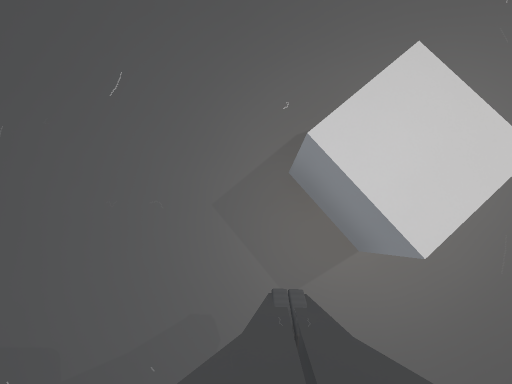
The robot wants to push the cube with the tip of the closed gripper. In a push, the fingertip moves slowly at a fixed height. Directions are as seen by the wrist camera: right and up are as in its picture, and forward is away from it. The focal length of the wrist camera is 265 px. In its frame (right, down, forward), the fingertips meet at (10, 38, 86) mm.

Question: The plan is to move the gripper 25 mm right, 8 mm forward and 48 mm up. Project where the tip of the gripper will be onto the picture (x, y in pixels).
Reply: (353, 162)

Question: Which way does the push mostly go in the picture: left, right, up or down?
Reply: up

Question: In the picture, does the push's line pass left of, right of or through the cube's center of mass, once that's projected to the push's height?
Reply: Left of it

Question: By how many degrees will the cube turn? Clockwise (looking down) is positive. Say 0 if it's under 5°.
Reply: 15

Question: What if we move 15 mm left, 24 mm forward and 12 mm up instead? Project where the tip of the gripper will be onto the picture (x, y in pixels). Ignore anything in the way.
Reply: (242, 253)

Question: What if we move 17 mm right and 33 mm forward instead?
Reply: (315, 275)
